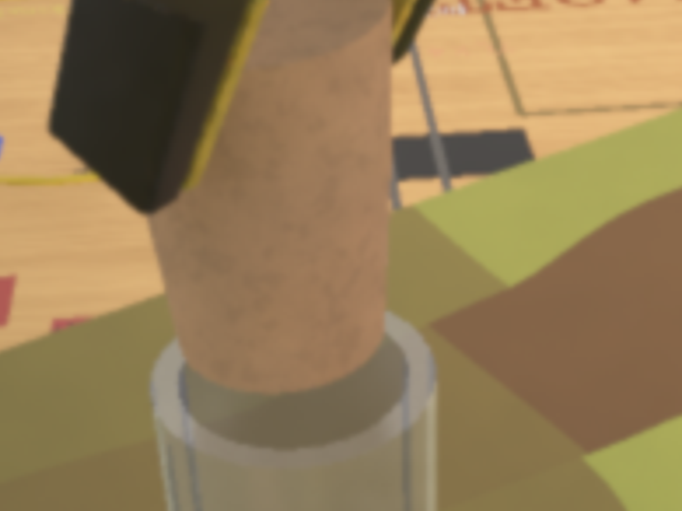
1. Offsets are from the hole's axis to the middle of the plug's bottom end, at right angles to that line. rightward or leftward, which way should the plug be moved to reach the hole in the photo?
rightward
